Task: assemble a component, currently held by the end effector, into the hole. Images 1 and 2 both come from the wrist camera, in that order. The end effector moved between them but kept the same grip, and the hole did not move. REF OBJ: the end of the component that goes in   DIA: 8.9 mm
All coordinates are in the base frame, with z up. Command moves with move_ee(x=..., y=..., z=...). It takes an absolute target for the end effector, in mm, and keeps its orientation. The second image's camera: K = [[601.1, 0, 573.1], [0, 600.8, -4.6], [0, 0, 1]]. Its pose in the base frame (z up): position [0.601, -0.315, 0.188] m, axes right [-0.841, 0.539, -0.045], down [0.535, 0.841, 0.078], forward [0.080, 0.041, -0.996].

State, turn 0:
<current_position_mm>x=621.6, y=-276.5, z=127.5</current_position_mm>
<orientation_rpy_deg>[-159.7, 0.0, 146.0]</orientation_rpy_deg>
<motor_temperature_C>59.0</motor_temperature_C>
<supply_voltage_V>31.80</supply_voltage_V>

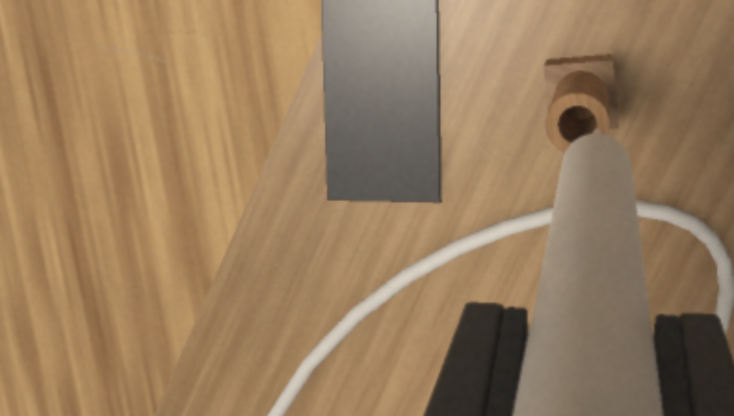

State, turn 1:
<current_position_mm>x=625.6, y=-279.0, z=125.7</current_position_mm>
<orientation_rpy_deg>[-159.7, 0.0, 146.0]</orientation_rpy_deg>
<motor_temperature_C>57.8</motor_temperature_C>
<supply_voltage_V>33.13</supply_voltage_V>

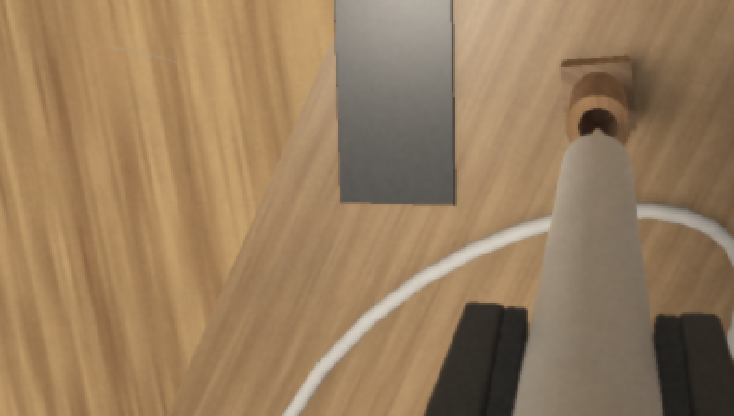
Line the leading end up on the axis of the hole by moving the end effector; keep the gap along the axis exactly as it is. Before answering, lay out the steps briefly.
Now at x=625.6, y=-279.0, z=125.7
Move by x=-0.1, y=-0.1, z=0.0
x: 625.6 - 0.1 = 625.5
y: -279.0 - 0.1 = -279.1
z: 125.7 + 0.0 = 125.7
Answer: move_ee(x=625.5, y=-279.1, z=125.7)
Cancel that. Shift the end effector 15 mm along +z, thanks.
move_ee(x=625.6, y=-279.0, z=140.7)
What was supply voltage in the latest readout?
33.13 V
